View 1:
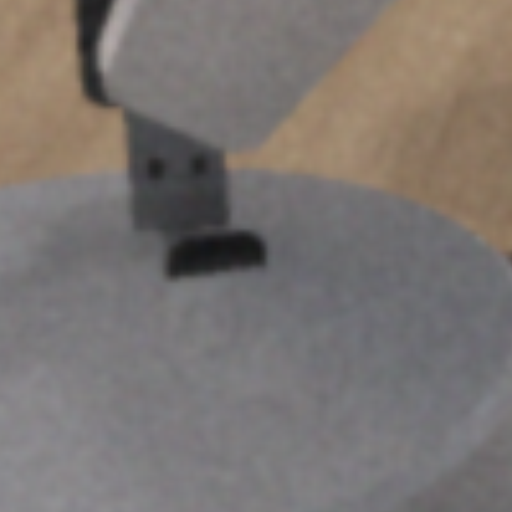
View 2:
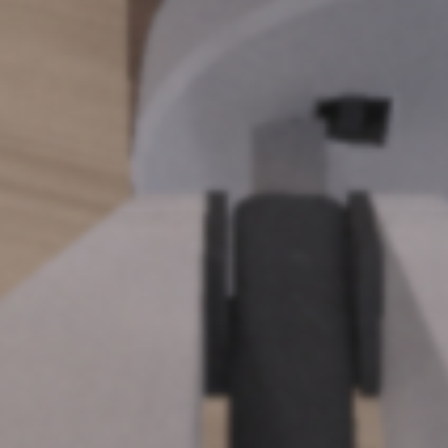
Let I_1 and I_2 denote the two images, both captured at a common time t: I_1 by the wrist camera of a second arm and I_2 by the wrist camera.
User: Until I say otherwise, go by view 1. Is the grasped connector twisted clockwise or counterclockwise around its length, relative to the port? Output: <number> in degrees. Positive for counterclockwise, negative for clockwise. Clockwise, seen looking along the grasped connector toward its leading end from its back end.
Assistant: 1.7

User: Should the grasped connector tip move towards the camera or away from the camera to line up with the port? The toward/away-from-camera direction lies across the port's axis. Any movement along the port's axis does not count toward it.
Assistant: towards

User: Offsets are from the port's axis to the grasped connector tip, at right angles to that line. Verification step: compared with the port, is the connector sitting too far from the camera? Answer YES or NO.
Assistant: YES

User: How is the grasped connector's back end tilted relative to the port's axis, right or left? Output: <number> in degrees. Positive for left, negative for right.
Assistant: -4.6

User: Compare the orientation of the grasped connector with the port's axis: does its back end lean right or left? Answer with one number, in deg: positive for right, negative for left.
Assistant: 4.6

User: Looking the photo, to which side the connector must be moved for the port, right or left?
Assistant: Right

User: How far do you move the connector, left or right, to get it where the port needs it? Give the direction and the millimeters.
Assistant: 2.4 mm right
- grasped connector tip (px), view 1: (179, 210)
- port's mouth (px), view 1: (216, 253)
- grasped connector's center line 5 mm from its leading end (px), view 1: (175, 156)
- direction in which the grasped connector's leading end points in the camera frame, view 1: [0.06, 0.87, 0.48]
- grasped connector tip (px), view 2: (287, 143)
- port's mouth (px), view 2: (352, 120)
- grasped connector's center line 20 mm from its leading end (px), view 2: (288, 306)
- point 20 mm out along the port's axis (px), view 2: (348, 291)
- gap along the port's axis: 1.6 mm
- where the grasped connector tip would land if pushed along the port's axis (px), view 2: (288, 131)
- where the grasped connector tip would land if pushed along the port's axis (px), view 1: (182, 227)
